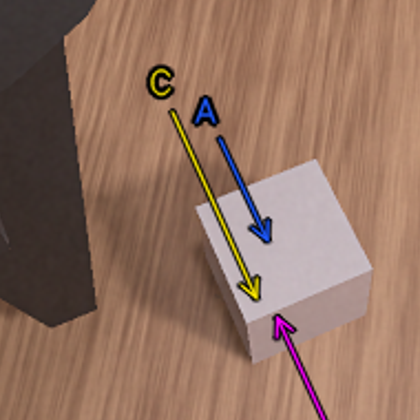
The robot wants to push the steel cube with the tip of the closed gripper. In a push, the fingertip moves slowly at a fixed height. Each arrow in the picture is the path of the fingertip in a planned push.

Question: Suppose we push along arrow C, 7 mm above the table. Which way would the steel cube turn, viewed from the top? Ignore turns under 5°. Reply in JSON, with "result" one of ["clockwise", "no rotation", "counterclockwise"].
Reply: {"result": "counterclockwise"}
